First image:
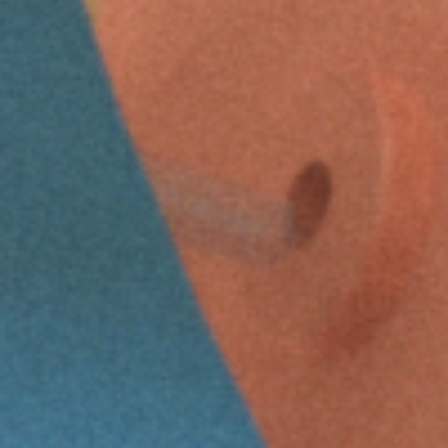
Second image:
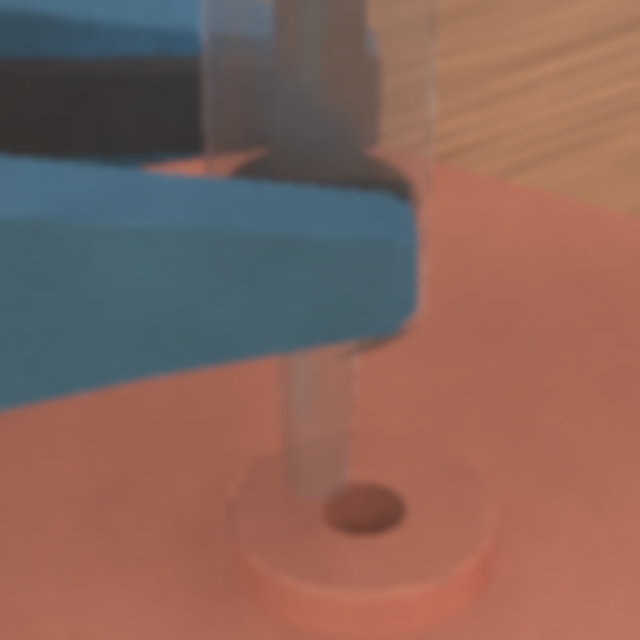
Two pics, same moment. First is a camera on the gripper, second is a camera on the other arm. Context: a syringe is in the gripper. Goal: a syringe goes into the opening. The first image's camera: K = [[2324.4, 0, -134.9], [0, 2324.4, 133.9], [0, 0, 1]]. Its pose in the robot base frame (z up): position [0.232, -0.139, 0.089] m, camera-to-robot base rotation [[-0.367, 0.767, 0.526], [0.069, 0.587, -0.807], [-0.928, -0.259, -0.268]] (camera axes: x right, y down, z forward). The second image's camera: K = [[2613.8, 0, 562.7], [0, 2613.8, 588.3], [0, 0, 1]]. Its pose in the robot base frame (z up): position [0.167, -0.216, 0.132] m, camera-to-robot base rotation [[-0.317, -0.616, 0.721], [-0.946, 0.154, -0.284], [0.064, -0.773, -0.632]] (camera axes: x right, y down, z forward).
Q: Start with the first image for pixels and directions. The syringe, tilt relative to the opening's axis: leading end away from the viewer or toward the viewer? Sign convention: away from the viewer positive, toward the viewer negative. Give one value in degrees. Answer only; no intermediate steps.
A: +1

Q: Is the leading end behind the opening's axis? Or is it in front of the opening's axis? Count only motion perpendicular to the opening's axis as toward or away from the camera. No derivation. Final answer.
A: in front

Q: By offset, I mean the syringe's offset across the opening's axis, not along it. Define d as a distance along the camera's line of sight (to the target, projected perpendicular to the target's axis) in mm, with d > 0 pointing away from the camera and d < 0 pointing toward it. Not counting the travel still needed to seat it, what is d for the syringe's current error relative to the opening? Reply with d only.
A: -2.1

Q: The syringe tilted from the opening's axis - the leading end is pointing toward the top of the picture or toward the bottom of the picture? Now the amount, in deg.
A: down, 1°

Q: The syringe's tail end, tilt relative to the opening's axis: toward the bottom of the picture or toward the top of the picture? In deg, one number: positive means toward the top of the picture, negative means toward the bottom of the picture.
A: +1

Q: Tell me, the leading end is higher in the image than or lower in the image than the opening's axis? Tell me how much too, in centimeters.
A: lower, 0.24 cm
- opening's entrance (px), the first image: [306, 204]
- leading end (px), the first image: [278, 235]
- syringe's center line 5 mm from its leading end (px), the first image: [208, 214]
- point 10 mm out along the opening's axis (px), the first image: [167, 164]
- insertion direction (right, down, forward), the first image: [0.93, 0.26, 0.27]
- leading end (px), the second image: [316, 480]
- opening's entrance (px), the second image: [362, 508]
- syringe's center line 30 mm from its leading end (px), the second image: [319, 89]
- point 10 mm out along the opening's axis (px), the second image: [364, 389]
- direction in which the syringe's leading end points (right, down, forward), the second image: [-0.07, 0.76, 0.64]
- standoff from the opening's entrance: 0.23 cm
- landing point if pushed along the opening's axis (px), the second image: [316, 507]
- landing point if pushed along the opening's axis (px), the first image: [310, 244]

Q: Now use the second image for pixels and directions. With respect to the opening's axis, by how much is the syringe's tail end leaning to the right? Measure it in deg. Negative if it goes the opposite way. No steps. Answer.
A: 0

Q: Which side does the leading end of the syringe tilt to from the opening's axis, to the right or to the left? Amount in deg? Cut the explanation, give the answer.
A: 0°

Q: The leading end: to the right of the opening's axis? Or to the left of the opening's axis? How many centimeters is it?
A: left, 0.32 cm

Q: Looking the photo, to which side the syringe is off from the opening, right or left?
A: Left

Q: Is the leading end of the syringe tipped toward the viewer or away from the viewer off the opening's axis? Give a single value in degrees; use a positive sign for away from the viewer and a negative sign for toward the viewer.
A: +1

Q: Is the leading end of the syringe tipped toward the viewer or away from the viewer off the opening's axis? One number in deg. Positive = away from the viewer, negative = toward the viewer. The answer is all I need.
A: +1
